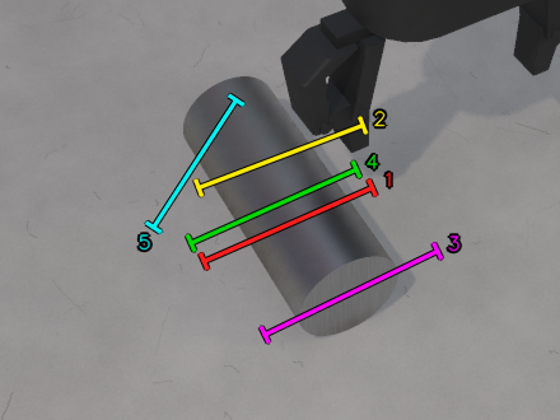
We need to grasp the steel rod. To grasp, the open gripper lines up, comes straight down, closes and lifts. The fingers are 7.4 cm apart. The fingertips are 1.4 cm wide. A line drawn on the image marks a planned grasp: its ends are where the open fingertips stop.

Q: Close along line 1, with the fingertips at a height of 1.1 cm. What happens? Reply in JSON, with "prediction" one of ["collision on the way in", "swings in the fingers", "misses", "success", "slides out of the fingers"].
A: {"prediction": "success"}
